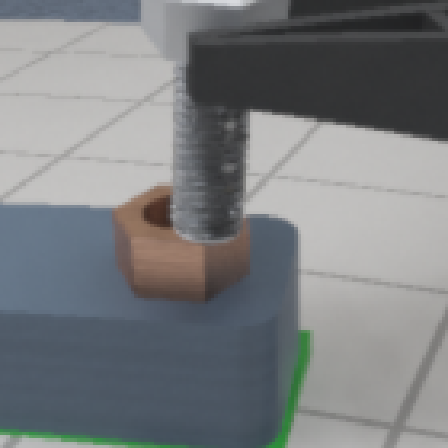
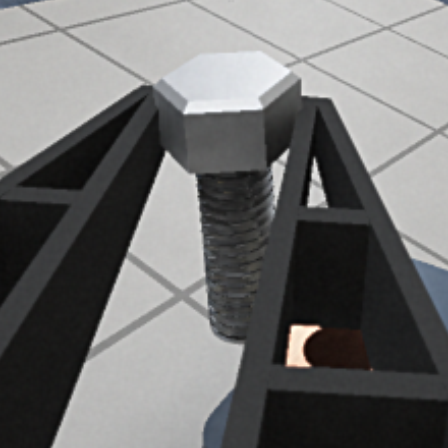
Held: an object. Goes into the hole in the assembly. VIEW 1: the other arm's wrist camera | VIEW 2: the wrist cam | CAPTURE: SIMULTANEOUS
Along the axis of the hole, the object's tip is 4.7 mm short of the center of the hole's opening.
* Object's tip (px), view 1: (207, 225)
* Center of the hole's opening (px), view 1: (179, 211)
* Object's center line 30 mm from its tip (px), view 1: (213, 24)
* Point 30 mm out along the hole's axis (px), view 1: (164, 17)
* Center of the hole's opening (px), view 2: (341, 350)
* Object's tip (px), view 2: (246, 320)
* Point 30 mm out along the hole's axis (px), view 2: (361, 161)
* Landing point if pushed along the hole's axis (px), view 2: (244, 349)
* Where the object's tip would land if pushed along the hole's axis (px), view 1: (209, 254)
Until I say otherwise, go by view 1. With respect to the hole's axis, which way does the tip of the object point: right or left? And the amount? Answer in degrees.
Left, 4°
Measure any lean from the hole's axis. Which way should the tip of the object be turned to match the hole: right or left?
Right
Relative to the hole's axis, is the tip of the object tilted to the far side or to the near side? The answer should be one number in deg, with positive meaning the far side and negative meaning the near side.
6
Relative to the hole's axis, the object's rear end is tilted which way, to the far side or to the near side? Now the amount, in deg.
Near side, 6°
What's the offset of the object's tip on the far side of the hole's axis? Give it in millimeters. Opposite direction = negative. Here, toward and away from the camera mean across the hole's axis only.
-13
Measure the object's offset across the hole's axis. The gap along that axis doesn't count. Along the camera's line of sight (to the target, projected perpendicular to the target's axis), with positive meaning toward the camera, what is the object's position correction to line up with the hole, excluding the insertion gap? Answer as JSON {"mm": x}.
{"mm": -13}
